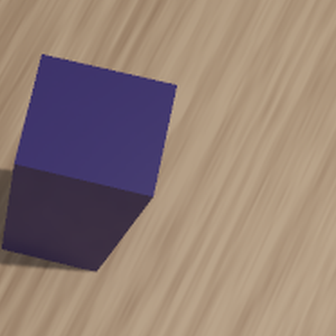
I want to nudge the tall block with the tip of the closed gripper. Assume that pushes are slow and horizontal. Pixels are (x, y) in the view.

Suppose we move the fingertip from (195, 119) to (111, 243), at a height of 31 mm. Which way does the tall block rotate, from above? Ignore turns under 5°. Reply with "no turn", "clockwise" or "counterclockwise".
clockwise
